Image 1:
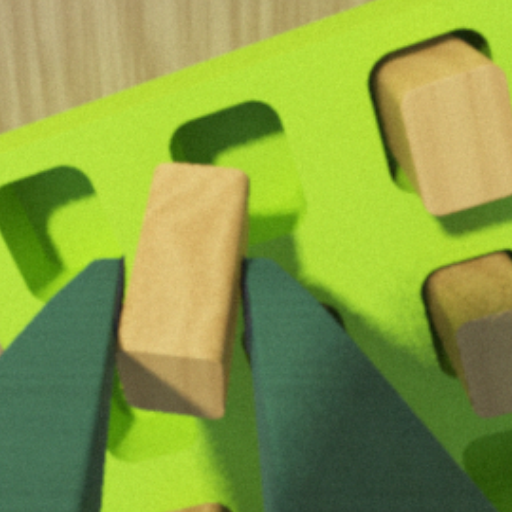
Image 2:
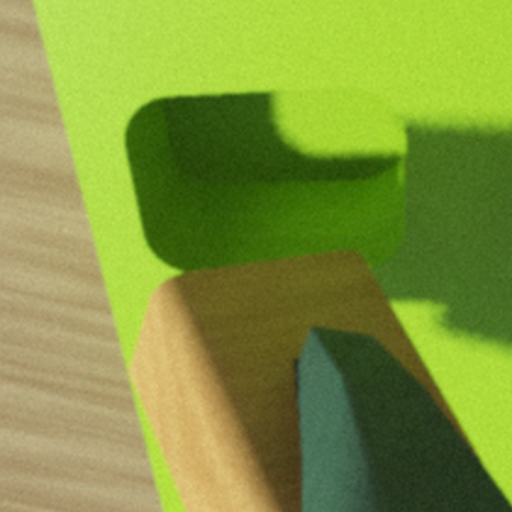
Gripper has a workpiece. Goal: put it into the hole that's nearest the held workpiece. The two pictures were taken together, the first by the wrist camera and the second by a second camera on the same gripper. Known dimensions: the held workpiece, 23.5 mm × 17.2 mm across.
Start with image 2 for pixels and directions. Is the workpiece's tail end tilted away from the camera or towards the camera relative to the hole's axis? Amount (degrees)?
away, 11°

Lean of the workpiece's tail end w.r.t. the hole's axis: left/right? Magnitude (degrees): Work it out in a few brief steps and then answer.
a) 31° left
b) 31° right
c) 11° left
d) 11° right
Tip at (244, 315)
10 mm back along its center line: (282, 393)
If it were straight, that would be at (232, 384)
The difference has a component of 52.1 px right
At about 10.27 px/mm, that's 52.1 / 10.27 = 5.1 mm
Its tail end leans asin(5.1 / 10) = 31° that way, so its tip points left
Answer: b

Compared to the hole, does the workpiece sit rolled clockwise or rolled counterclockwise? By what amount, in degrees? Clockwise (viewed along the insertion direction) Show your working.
Across its tip, its midline runs from (138, 333) to (341, 299)
Matched to the hole, that would run from (138, 356) to (349, 275)
So it's rolled about 20° clockwise
Answer: clockwise, 20°

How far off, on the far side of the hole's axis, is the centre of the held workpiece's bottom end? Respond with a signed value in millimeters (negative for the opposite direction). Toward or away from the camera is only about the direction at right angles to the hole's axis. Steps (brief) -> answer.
Image 2: tip at (244, 315), hole at (265, 189)
Image 1: tip at (203, 206), hole at (239, 179)
Let g be the gap along the axis, d the offset away from image 2's camera, and s the offset to the right in image 2
s ≈ 0.2 mm
In image 2 it looks 13.0 mm out along the axis: 0.57 g + 0.82 d = 13.0
In image 1 it looks -6.7 mm across the axis (right is positive): -1.0 d + 0.05 s = -6.7
Solving: g = 13.2 mm, d = 6.7 mm
Answer: 6.7
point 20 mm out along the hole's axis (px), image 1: (239, 216)
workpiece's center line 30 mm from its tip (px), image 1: (178, 347)
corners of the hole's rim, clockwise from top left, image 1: (160, 130), (272, 91), (314, 226), (208, 258)
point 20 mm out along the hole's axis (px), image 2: (243, 311)
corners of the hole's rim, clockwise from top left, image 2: (114, 98), (405, 83), (404, 271), (151, 274)
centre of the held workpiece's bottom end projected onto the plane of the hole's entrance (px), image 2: (258, 239)
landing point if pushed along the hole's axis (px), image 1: (205, 183)
